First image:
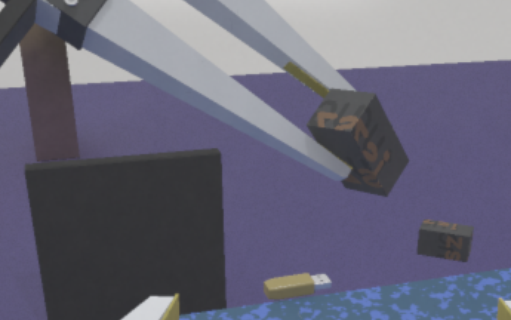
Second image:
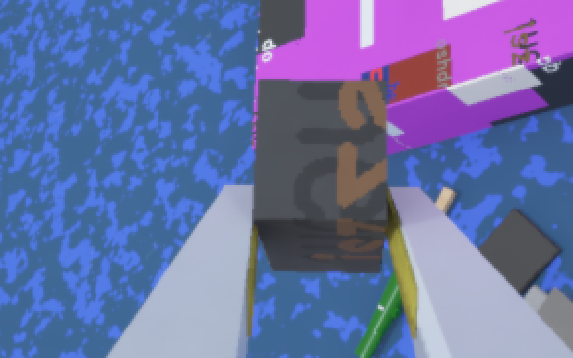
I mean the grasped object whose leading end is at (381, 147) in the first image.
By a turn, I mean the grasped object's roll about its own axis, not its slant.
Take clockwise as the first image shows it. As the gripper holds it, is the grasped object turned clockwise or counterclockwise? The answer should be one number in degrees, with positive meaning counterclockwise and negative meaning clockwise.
-4
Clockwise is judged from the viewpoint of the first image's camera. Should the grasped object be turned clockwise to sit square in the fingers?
no
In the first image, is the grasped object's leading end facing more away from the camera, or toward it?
toward
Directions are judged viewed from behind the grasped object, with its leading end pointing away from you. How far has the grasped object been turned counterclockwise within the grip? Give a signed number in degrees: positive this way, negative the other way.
4
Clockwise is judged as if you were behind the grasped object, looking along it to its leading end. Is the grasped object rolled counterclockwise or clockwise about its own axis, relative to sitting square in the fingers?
counterclockwise
